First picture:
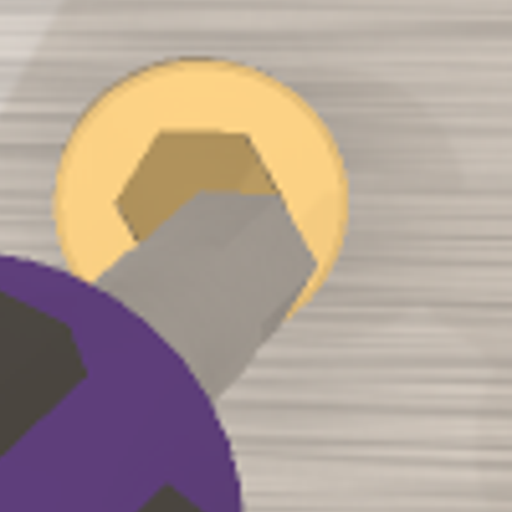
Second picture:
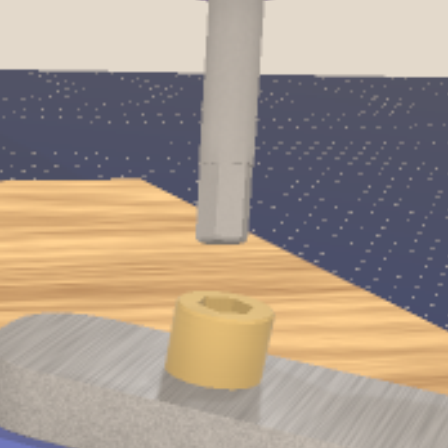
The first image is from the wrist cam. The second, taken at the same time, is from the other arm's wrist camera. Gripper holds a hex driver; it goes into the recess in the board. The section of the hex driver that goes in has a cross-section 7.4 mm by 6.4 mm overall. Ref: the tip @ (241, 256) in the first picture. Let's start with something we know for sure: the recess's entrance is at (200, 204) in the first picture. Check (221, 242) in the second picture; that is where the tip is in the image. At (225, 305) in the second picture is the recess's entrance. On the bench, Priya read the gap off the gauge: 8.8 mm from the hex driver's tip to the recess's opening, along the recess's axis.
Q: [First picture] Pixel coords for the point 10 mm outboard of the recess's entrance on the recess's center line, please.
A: (207, 217)
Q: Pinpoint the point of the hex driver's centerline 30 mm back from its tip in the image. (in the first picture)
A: (35, 454)
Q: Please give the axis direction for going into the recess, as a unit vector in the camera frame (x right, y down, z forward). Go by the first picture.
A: [0.20, -0.09, 0.98]
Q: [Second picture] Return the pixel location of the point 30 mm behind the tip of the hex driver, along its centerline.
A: (235, 10)
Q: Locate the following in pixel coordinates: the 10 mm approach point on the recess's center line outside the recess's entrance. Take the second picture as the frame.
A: (239, 233)
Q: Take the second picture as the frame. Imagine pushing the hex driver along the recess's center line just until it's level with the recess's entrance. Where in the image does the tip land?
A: (209, 305)
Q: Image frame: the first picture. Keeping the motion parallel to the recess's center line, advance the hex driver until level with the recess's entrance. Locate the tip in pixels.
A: (234, 243)
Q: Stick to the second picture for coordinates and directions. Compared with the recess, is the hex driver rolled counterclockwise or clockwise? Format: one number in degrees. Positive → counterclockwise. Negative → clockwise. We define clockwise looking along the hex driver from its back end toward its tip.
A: 0
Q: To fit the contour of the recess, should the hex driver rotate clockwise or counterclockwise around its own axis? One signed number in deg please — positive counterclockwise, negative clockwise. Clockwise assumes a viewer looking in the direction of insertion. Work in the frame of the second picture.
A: 0
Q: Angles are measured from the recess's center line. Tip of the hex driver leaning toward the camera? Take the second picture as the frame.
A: Yes
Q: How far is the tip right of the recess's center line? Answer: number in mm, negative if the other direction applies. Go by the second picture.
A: -2.2
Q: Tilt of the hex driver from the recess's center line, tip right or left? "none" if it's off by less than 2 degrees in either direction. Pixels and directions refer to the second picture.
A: Right
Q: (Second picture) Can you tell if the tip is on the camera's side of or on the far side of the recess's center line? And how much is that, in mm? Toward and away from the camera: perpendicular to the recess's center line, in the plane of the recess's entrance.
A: Camera's side, 1.2 mm
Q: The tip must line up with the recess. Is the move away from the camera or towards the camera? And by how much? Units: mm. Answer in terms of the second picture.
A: Away, 1.2 mm
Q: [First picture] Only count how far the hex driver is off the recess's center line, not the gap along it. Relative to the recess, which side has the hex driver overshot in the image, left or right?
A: Right
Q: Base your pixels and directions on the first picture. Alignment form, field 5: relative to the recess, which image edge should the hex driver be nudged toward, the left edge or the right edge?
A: Left edge
